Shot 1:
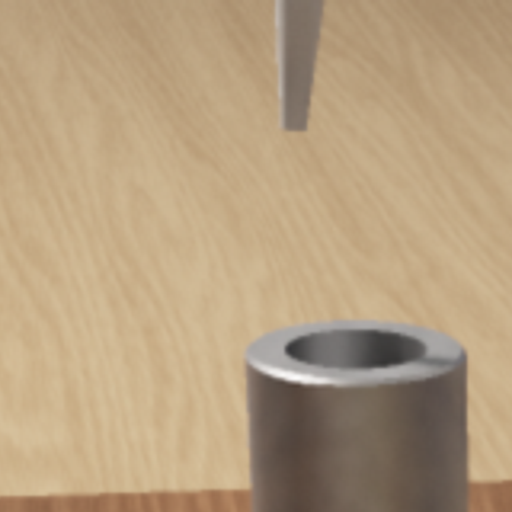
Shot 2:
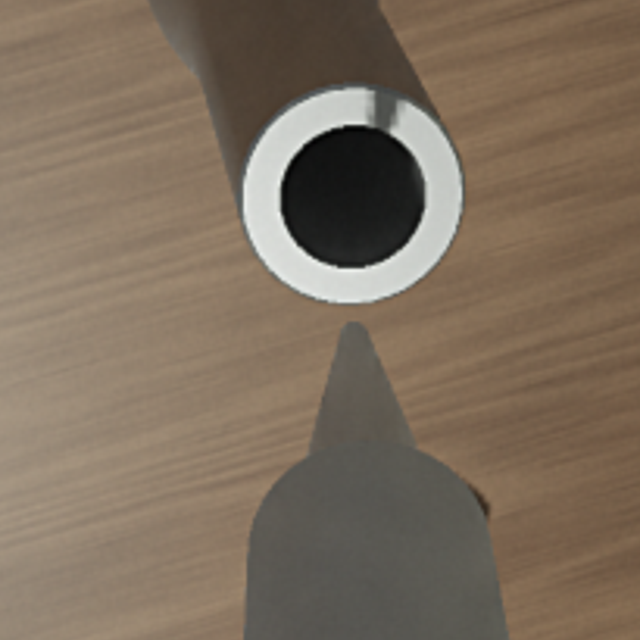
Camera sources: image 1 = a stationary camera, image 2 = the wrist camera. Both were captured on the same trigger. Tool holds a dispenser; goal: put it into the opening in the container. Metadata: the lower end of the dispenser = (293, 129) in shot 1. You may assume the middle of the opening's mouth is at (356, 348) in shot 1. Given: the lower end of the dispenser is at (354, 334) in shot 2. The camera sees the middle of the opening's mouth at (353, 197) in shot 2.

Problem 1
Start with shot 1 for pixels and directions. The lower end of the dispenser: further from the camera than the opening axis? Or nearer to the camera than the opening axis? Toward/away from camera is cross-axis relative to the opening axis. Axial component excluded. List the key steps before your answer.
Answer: Shot 1: leading end at (293, 129), opening at (356, 348)
Shot 2: leading end at (354, 334), opening at (353, 197)
Let g be the gap along the axis, d the offset away from shot 1's camera, and s the offset to the right in shot 1
s ≈ -4.6 mm
In shot 1 it looks 18.6 mm out along the axis: 0.96 g + 0.29 d = 18.6
In shot 2 it looks -3.9 mm across the axis (right is positive): -0.98 d + 0.18 s = -3.9
Solving: g = 18.4 mm, d = 3.1 mm
Final answer: Further

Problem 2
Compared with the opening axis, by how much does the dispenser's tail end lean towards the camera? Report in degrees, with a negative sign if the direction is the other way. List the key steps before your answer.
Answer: If it were straight, the dispenser would be seen about 77° from end-on
It's seen about 82° from end-on
Its tail end leans 82 - 77 = 5° further from the camera, so its leading end points nearer to the camera
Final answer: -5

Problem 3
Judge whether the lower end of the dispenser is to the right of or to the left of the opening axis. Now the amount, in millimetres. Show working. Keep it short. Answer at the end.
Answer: Leading end at (293, 129), opening at (356, 348)
Gap along the axis ≈ 18.4 mm
Pushed straight in, it lands at (301, 338)
Its miss has a component of 54.3 px to the left
Scale that way ≈ 11.82 px/mm
Offset = 54.3 / 11.82 = 4.6 mm
Final answer: 4.6 mm left
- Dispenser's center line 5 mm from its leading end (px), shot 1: (296, 70)
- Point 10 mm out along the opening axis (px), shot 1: (352, 236)
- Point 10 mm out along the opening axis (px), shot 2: (368, 235)
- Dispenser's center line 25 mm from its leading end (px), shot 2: (361, 436)
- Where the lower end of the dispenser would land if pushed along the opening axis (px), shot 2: (326, 259)

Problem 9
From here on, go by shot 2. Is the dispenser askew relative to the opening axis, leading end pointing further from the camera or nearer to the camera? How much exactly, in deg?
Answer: 5° further

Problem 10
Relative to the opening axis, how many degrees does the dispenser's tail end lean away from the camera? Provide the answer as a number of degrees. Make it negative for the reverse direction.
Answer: -5

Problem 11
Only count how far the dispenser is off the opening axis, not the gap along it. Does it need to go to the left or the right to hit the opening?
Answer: right

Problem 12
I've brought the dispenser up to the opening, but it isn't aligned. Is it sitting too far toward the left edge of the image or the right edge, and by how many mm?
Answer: The left edge, 3.8 mm
